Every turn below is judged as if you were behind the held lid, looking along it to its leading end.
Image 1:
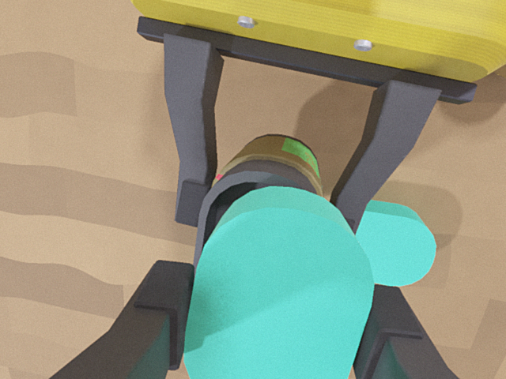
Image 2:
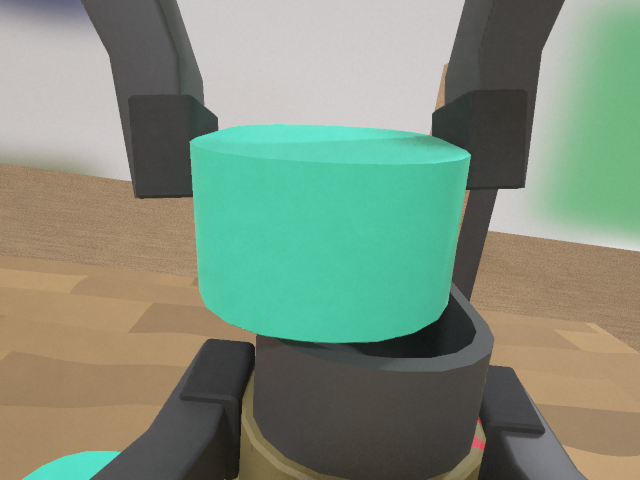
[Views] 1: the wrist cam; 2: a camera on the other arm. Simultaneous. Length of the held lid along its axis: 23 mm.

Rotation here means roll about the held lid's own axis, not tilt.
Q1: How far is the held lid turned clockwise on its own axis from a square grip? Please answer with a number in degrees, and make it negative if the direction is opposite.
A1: 5
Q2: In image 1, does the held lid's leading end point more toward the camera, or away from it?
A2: Away
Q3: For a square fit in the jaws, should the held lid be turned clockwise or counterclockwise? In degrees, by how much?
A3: Counterclockwise, 5 deg
